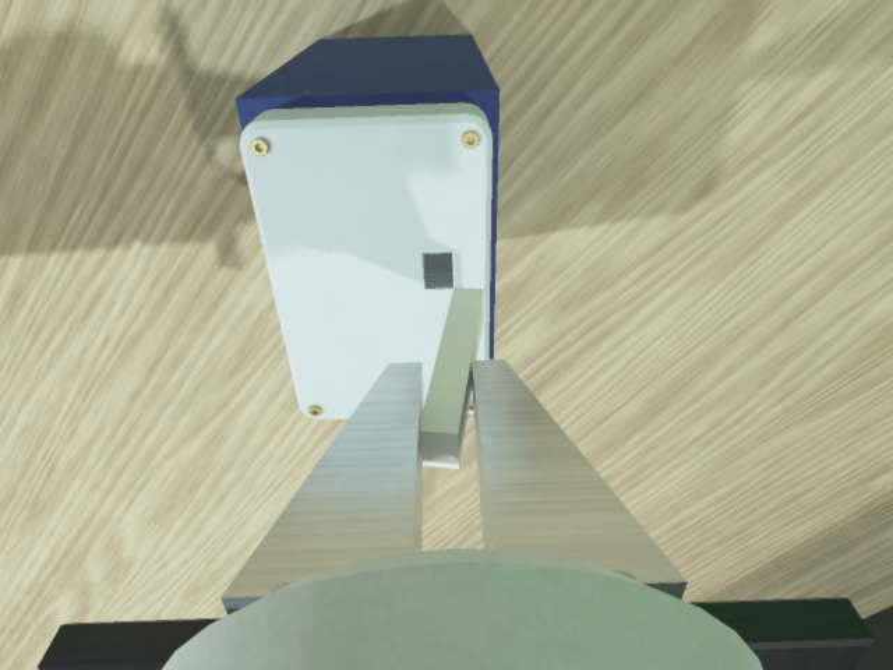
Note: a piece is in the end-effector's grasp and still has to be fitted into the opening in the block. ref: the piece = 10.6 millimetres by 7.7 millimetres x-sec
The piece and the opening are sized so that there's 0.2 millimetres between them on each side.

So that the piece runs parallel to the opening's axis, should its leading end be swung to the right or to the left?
Left
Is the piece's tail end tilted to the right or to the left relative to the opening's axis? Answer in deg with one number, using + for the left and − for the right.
10
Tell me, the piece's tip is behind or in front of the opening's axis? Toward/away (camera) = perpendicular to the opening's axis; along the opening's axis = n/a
Behind
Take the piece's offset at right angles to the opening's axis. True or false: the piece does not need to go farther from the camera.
True
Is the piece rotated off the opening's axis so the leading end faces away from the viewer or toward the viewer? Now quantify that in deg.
Toward, 5°
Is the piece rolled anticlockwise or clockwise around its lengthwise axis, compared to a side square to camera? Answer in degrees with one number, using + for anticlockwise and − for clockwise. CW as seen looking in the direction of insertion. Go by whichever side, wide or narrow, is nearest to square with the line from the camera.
10
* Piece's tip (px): (468, 304)
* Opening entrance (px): (438, 271)
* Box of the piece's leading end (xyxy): [453, 287, 483, 321]
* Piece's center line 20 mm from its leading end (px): (458, 354)
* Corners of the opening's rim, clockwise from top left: (422, 254), (452, 253), (453, 288), (424, 289)
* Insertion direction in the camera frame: [-0.02, -0.56, 0.83]
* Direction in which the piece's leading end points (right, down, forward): [0.15, -0.63, 0.77]
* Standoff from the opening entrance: 11 mm
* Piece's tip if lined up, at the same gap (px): (438, 290)
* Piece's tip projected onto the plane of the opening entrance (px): (466, 285)
